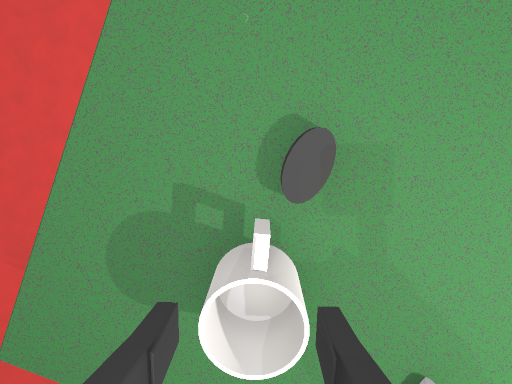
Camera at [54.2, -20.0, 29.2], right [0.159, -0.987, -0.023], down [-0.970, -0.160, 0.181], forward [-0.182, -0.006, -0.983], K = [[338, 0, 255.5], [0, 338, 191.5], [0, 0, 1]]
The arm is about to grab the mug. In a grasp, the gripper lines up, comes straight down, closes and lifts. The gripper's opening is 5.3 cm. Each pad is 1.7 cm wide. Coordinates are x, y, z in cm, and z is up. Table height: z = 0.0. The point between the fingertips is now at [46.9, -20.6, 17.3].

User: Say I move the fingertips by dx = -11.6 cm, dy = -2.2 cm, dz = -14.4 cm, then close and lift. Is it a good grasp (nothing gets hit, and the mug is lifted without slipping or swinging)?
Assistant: No

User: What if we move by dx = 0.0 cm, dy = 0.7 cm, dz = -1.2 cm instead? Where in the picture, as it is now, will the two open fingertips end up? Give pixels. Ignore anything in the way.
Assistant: [168, 304] and [294, 307]
